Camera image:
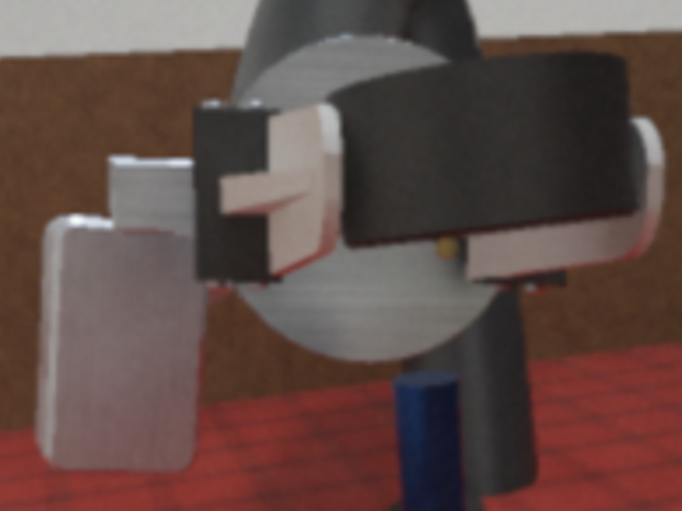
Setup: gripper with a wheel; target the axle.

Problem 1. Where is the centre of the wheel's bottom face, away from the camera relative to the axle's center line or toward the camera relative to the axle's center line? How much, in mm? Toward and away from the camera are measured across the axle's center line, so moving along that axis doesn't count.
Unclear from this view: somewhere between 2.0 mm toward and 8.0 mm away. I'd look again from closer, or from another side.
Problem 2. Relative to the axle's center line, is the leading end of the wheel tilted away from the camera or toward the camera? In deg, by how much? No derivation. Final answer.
toward, 6.0°
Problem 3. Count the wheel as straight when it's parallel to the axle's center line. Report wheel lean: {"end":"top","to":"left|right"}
{"end":"top","to":"left"}
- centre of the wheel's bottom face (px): (490, 233)
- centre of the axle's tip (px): (425, 378)
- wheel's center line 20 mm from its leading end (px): (474, 84)
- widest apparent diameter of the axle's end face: 67 px
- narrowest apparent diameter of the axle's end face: 14 px
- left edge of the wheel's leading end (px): (345, 250)
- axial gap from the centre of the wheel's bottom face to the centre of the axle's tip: 19.3 mm
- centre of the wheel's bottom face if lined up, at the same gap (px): (416, 240)
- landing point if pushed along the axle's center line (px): (497, 369)
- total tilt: 6.9°
